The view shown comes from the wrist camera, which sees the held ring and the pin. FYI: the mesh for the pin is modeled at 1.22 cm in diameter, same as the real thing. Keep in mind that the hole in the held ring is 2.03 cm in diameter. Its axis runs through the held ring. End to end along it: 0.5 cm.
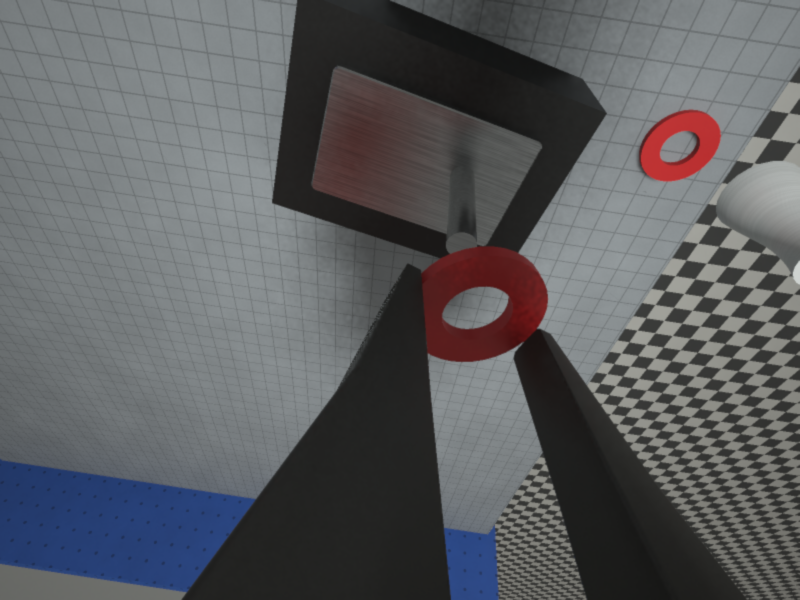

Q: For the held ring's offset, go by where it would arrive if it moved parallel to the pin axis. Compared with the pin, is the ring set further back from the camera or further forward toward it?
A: Further forward
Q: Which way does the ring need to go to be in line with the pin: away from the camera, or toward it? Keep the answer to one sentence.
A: It needs to go away from the camera.
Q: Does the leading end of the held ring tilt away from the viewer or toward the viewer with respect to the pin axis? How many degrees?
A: Away, 1 degree
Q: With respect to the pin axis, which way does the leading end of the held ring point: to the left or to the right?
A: Left
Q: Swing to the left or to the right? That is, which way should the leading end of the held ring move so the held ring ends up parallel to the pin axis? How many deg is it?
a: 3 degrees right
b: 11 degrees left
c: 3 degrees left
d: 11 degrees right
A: d
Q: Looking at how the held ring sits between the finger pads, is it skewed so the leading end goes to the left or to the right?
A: Left
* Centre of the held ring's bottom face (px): (473, 303)
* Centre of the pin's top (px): (461, 245)
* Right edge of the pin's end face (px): (477, 245)
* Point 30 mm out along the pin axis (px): (461, 296)
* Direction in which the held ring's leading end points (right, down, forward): [-0.10, -0.64, 0.76]
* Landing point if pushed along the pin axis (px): (471, 217)
